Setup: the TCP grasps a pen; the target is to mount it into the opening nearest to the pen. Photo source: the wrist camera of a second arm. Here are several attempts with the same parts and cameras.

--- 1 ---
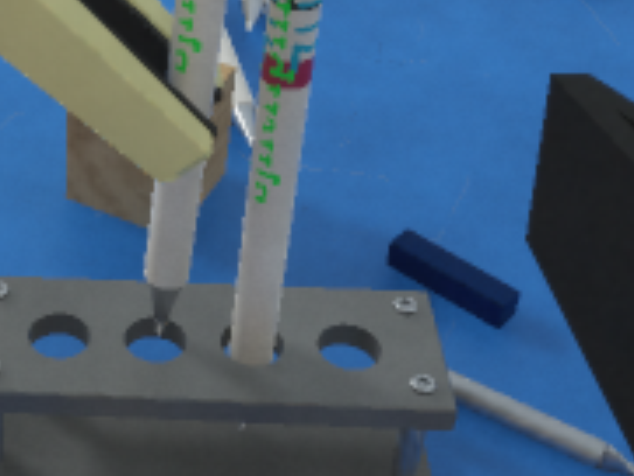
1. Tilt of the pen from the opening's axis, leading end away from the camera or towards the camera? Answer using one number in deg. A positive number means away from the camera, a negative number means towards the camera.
-2
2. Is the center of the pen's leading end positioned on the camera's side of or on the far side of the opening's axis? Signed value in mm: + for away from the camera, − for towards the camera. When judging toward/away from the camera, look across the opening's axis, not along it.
1.5
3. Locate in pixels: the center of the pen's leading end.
(159, 333)
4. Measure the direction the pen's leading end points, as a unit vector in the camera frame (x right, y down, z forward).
[-0.05, 0.83, 0.56]

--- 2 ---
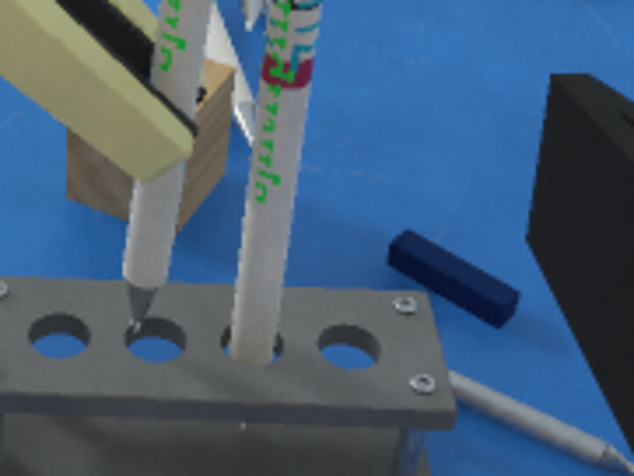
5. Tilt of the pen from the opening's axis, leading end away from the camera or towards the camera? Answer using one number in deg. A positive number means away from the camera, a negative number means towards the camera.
-2
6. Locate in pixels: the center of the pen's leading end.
(135, 332)
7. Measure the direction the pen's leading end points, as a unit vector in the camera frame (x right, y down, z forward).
[-0.07, 0.82, 0.57]

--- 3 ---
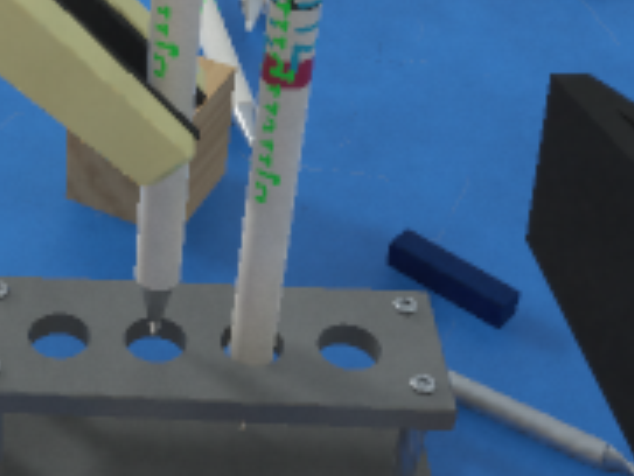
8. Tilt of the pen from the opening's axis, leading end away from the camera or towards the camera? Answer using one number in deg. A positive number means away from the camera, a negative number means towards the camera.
0
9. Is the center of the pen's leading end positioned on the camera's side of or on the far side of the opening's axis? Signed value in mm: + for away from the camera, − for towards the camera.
0.6
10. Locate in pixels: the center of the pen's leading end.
(153, 333)
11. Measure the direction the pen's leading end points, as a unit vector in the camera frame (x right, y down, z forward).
[0.00, 0.81, 0.58]

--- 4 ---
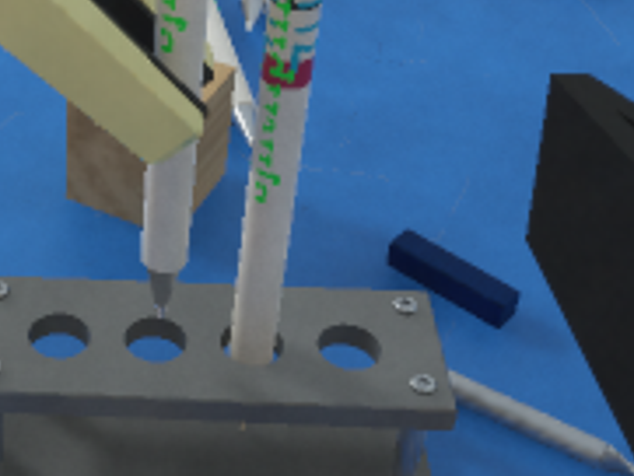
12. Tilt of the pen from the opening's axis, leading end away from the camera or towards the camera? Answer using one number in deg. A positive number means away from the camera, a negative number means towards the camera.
0
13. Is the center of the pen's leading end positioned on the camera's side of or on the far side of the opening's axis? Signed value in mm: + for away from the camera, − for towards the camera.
-1.4
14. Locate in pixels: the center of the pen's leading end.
(160, 317)
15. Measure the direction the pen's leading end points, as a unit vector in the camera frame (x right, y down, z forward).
[0.00, 0.81, 0.58]

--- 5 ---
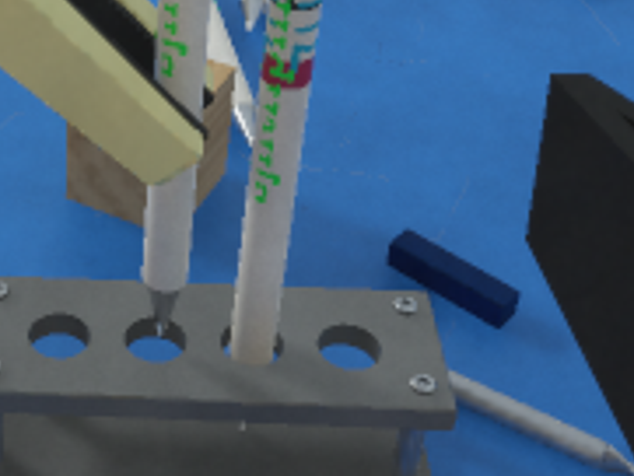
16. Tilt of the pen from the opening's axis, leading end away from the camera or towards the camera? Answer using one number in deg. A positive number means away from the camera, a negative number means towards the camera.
0
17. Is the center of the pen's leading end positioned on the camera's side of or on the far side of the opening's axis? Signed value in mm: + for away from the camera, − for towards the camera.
-1.2
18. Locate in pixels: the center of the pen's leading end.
(160, 334)
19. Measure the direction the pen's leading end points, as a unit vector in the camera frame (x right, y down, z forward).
[0.00, 0.81, 0.58]
